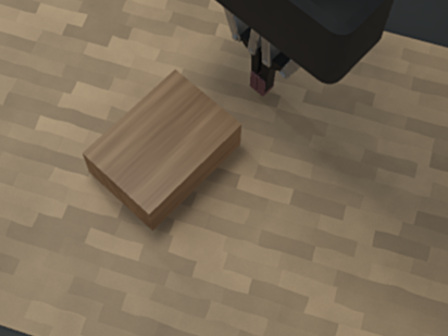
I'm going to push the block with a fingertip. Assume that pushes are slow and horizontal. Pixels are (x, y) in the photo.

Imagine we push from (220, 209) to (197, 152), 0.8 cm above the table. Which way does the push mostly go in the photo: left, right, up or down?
up

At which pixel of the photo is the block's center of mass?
(164, 148)

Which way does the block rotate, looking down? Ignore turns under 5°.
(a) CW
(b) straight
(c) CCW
c
